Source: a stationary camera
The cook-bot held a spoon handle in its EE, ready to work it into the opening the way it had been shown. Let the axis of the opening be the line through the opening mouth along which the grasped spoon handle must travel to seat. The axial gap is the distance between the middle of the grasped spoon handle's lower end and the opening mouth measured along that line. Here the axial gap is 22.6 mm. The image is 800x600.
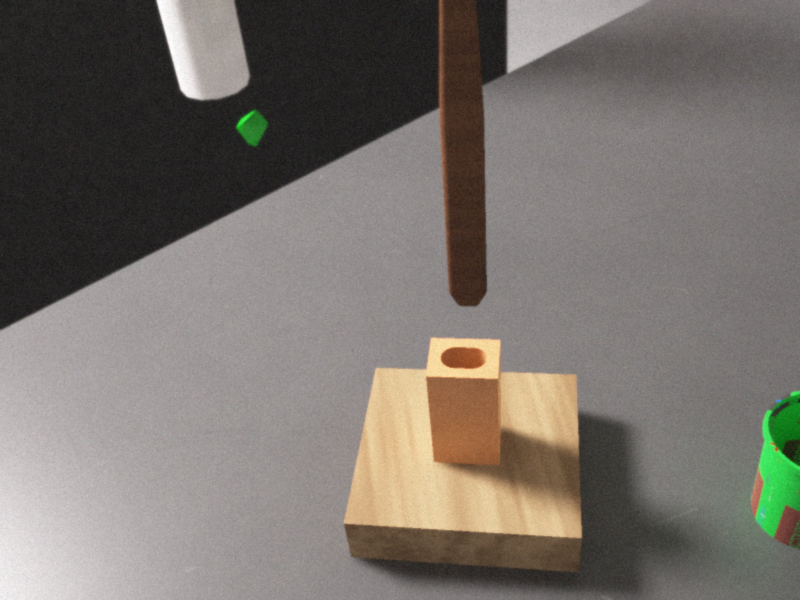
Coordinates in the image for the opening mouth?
[463, 357]
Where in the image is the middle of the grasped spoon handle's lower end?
[468, 302]
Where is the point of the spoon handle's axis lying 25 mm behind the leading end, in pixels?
[465, 225]
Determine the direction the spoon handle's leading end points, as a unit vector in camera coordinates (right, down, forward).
[0.08, 0.75, 0.65]
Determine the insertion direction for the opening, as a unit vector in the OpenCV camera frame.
[0.08, 0.75, 0.65]
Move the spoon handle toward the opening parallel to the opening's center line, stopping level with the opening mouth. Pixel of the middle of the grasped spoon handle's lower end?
[470, 362]
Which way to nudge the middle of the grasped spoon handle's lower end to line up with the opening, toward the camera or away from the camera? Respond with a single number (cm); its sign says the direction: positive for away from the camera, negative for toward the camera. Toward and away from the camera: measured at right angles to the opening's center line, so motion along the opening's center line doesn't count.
0.2
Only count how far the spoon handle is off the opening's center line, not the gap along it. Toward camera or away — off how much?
2 mm toward the camera.
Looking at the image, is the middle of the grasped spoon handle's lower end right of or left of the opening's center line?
right
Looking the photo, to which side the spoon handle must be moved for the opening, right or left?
Left
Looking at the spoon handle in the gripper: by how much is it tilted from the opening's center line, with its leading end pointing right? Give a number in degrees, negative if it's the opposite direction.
0
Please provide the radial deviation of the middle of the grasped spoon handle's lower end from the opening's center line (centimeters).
0.3
